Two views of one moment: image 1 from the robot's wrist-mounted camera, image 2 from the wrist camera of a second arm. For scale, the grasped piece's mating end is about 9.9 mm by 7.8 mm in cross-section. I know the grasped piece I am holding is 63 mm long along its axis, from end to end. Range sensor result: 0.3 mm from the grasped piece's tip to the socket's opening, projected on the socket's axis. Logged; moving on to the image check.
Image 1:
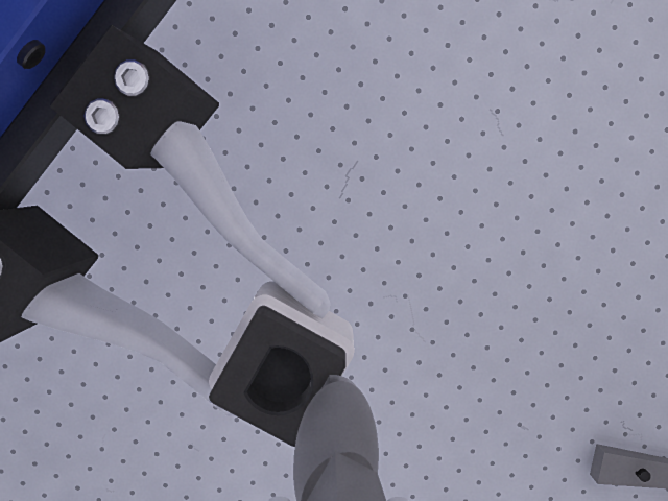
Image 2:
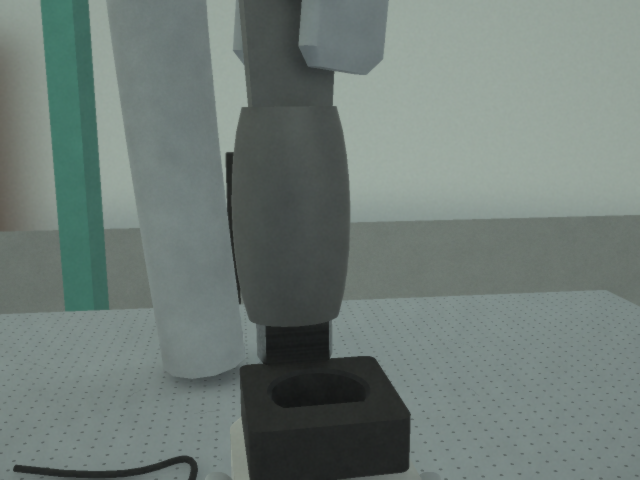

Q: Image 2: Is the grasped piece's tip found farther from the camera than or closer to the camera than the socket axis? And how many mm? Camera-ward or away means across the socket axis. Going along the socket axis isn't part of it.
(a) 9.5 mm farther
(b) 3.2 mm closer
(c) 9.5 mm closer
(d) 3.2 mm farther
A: a

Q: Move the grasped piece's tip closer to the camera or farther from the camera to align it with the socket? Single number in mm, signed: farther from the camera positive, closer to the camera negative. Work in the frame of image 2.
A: -9.5

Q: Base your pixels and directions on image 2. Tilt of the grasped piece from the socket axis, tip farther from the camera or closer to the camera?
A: closer

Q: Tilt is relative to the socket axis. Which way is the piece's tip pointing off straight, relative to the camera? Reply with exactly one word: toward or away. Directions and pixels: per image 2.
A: toward

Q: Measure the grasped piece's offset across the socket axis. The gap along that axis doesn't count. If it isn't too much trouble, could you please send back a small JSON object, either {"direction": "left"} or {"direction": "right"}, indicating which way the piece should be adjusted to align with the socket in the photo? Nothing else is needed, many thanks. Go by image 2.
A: {"direction": "right"}

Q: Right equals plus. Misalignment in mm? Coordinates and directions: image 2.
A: -2.9 mm

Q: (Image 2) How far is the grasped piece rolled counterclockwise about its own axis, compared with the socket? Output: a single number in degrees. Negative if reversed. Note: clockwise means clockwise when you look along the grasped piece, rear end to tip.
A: +1

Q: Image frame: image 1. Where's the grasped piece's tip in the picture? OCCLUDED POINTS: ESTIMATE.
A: (332, 402)

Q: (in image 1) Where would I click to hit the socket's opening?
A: (277, 380)

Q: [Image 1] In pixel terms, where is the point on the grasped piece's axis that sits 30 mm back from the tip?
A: (337, 485)

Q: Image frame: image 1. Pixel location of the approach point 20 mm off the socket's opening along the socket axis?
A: (264, 425)

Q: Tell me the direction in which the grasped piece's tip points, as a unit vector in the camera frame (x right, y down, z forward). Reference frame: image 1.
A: [-0.03, -0.14, 0.99]

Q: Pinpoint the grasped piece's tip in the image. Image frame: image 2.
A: (294, 355)

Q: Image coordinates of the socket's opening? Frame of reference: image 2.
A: (318, 389)

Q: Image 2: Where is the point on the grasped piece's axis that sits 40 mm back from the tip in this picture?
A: (287, 39)

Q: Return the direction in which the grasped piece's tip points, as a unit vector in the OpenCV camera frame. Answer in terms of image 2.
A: [0.01, 0.98, 0.19]

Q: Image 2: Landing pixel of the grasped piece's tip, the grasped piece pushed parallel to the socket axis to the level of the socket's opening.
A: (294, 357)

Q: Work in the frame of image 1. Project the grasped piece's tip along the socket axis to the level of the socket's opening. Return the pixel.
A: (332, 401)

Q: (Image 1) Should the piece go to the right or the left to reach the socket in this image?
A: The left

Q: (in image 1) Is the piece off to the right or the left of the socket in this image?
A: The right
